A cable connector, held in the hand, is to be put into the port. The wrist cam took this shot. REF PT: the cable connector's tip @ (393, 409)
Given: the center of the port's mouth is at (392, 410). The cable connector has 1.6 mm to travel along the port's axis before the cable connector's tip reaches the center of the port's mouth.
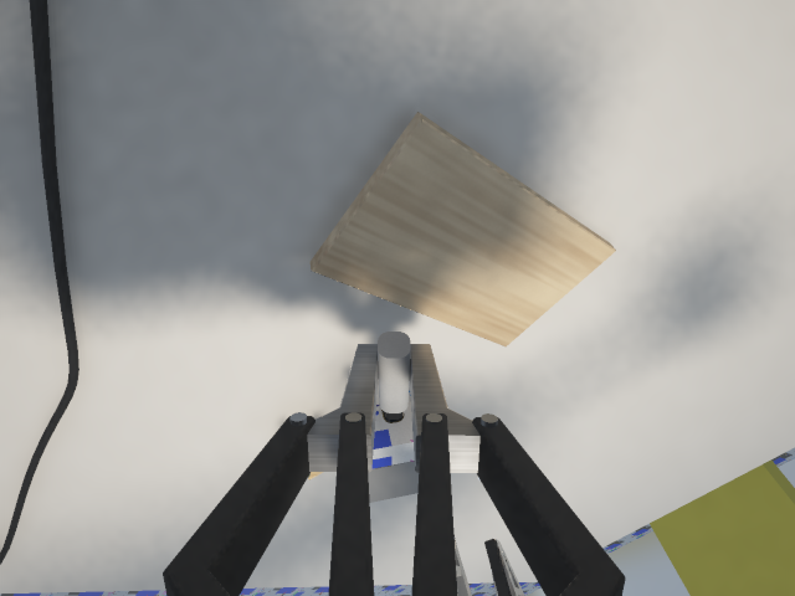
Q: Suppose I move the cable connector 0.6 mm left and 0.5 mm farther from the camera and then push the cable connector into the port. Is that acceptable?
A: Not yet. Turn the cable connector 12° counterclockwise, as seen from its back end. Then make that move, and slide it straight in.
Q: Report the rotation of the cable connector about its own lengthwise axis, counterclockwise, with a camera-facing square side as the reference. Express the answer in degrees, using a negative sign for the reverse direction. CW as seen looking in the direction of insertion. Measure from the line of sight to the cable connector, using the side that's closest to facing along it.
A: 0
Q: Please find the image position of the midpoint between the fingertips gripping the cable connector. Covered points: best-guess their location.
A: (394, 358)
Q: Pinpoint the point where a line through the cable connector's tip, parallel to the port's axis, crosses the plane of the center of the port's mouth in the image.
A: (393, 411)
